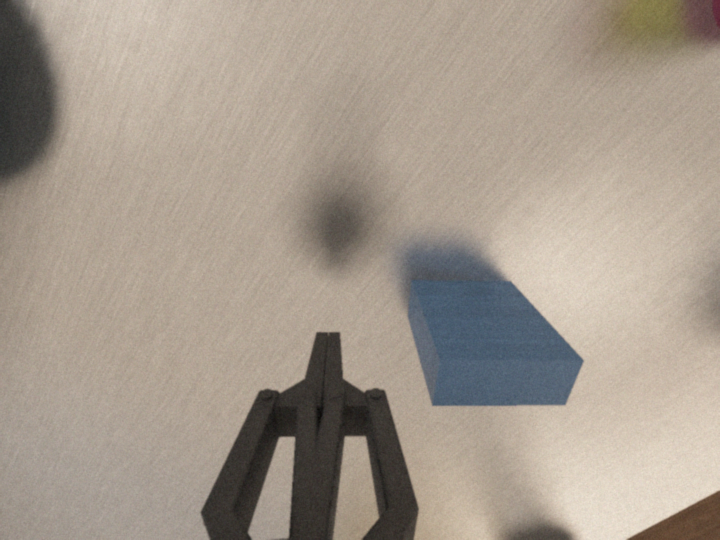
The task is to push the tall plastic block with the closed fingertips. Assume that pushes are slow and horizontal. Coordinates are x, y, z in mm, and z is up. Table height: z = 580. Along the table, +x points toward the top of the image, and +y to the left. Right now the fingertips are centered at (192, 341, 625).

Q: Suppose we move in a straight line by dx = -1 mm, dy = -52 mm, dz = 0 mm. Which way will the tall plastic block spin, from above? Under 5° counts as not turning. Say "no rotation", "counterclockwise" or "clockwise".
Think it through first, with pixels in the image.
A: The push goes from (328, 345) to (433, 346).
In the image, it goes mostly right.
The center of mass is at (477, 333). Projected to the push's height, it's at (484, 346).
The push's line passes through the center of mass.
Pushing right, through the center of mass, slides it with almost no turn.
Answer: no rotation
